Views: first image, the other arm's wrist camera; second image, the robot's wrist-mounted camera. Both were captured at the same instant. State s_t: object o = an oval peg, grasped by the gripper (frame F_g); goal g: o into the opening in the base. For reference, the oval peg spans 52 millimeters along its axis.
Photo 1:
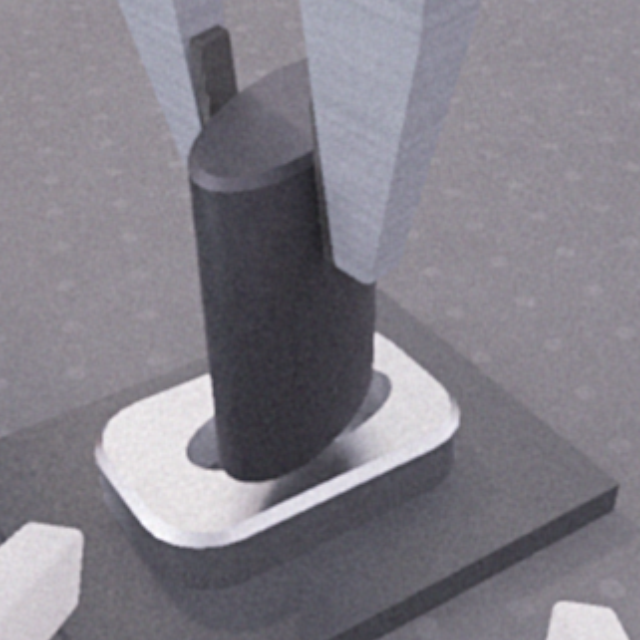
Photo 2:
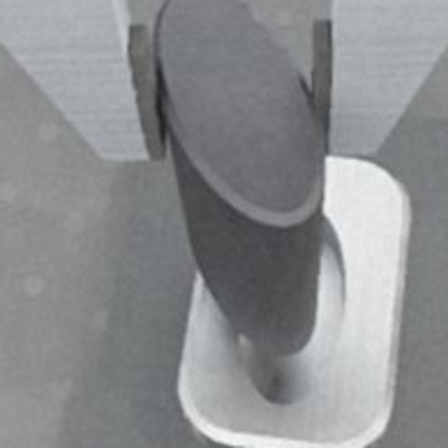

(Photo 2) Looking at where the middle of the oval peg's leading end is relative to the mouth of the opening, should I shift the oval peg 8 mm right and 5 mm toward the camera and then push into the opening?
Not yet. Turn the oval peg 30° clockwise, as seen from its top. Then make that move, and push it straight in.
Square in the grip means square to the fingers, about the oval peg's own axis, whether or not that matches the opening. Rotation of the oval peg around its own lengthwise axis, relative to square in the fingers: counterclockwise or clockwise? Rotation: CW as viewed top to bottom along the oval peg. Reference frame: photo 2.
Counterclockwise
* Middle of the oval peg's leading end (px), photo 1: [299, 408]
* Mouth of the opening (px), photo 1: [292, 416]
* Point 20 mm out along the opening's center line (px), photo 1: [288, 323]
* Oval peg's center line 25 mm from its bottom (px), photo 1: [294, 280]
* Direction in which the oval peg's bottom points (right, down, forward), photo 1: [0.01, 0.71, 0.70]
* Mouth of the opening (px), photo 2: [293, 300]
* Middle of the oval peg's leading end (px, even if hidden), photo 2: [250, 258]
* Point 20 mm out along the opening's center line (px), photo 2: [294, 255]
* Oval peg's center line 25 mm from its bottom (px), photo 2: [245, 190]
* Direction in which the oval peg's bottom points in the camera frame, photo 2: [0.03, 0.36, 0.93]
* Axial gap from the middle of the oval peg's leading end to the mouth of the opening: 9 mm
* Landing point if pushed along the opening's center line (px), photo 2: [252, 279]
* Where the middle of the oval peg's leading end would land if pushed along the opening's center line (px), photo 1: [301, 450]
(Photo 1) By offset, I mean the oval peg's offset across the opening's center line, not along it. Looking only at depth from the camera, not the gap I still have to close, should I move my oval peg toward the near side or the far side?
Toward the far side.
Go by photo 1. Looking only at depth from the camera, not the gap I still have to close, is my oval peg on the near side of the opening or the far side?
It's on the near side.
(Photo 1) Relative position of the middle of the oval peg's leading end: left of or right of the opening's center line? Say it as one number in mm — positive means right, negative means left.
1
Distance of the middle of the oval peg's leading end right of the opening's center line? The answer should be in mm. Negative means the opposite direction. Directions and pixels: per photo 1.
1
